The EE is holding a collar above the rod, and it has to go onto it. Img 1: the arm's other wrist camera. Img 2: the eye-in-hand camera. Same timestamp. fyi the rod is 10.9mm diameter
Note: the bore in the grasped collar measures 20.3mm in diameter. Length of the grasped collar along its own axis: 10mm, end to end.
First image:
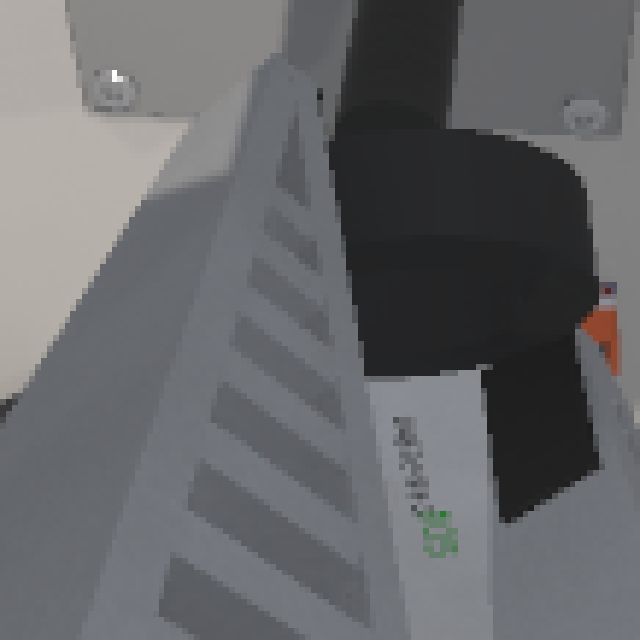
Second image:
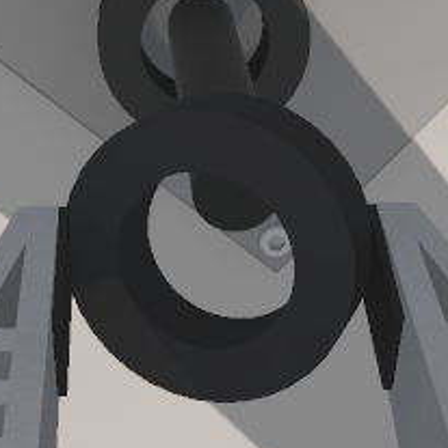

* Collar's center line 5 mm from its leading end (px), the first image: [404, 266]
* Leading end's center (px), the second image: [230, 236]
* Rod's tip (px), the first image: [388, 147]
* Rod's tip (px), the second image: [236, 191]
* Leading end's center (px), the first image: [400, 215]
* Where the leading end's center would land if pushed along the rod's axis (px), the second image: [223, 202]
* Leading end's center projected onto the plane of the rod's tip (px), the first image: [409, 150]

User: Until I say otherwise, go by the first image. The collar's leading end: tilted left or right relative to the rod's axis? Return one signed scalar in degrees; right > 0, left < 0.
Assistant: -11

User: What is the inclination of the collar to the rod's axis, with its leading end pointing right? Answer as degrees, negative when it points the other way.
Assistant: -11

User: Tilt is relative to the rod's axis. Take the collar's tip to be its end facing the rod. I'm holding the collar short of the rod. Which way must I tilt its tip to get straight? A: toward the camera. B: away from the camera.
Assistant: B

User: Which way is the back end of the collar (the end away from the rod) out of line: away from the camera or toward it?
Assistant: Away from the camera
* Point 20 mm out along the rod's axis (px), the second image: [254, 271]
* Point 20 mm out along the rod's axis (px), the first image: [364, 298]
